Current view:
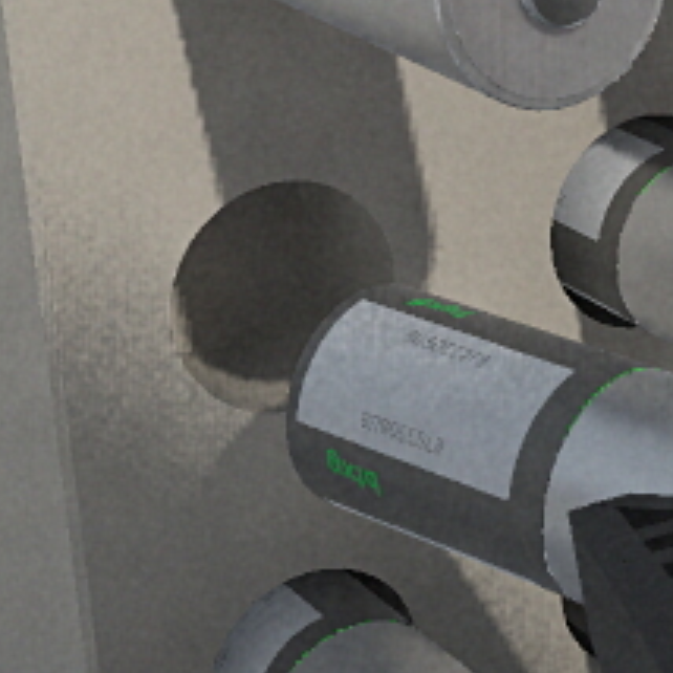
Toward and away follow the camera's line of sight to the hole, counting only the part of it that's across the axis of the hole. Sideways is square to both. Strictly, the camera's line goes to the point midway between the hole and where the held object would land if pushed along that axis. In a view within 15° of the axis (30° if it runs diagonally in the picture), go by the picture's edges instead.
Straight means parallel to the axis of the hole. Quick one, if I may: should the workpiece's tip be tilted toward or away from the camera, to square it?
Away
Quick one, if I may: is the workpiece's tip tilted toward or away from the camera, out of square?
Toward
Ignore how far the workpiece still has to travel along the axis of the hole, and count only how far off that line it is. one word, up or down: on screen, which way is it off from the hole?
down
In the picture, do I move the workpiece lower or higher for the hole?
Move it higher in the picture.
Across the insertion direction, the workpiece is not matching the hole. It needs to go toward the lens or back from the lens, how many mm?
Back from the lens, 4 mm.
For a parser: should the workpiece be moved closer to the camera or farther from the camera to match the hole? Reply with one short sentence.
It should be moved farther from the camera.
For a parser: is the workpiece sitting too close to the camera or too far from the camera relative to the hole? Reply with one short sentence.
It is too close to the camera.
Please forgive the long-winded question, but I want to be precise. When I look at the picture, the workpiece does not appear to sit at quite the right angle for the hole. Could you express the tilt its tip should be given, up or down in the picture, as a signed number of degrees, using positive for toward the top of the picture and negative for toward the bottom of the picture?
+10.6°
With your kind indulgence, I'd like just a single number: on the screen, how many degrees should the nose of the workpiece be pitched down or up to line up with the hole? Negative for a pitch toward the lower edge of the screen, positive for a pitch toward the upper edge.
+10.6°
